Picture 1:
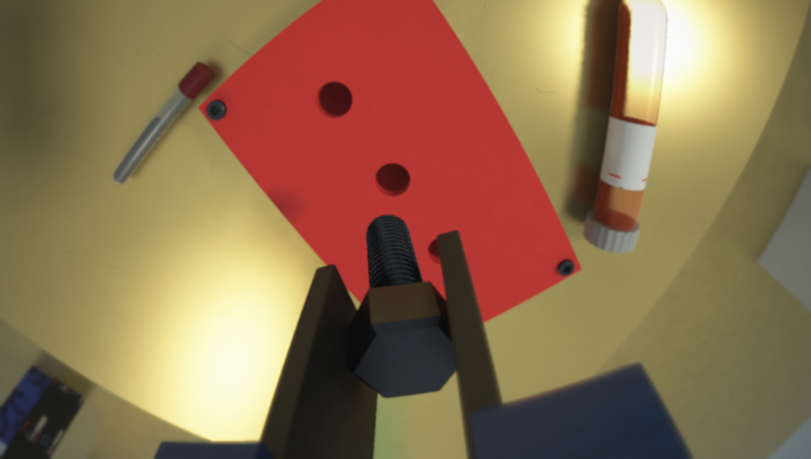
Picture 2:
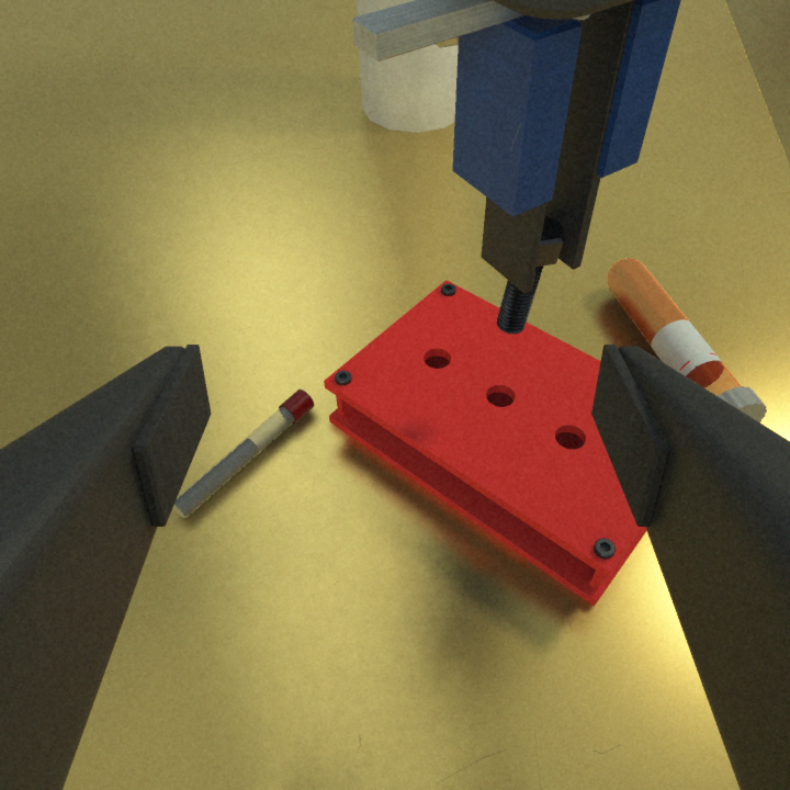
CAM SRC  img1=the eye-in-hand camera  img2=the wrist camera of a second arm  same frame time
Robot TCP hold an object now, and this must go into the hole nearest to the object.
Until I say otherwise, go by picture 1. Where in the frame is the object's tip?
[387, 233]
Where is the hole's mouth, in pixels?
[392, 179]
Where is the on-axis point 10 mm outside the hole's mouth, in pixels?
[391, 191]
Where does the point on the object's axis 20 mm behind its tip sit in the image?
[395, 283]
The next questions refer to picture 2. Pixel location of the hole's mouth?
[500, 395]
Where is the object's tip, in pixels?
[510, 325]
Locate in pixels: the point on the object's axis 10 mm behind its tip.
[516, 303]
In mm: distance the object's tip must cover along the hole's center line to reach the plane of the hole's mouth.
37 mm
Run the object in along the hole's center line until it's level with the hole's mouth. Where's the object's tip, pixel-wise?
[499, 395]
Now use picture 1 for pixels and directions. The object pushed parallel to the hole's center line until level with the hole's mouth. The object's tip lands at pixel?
[392, 178]
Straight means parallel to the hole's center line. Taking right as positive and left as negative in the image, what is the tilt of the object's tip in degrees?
-6.7°
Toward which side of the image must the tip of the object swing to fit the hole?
Right
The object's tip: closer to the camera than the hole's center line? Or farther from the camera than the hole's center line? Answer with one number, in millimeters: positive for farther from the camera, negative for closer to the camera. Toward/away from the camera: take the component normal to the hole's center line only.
0
